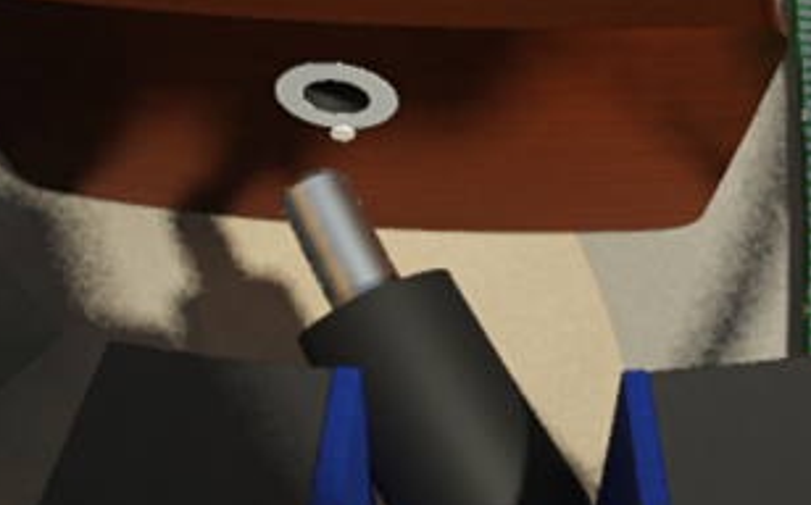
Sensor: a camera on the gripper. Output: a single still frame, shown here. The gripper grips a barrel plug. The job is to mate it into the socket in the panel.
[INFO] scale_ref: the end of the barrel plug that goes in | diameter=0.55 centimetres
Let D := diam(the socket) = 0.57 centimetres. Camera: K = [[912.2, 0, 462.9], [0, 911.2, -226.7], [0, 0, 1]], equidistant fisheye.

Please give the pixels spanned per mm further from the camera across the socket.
6.1

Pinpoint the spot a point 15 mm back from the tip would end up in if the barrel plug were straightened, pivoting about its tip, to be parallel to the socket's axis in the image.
(284, 371)

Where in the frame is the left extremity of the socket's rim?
(302, 92)

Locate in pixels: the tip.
(308, 182)

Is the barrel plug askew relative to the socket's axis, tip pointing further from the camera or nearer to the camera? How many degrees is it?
1 deg nearer

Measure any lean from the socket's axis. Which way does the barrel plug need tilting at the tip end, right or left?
Right

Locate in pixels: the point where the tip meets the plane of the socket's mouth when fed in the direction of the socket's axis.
(323, 79)

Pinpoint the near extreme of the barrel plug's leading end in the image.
(310, 171)

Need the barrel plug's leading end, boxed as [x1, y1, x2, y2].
[285, 168, 332, 195]

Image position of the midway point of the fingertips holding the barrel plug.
(487, 454)

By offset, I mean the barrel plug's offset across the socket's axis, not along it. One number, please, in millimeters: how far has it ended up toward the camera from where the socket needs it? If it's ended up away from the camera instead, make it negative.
+2.5 mm

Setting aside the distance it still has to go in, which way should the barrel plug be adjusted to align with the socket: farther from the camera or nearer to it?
Farther

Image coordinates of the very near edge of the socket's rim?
(339, 79)

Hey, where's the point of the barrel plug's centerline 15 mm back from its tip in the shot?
(401, 357)

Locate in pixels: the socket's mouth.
(336, 97)

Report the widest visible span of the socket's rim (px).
69

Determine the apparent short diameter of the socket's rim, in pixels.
35
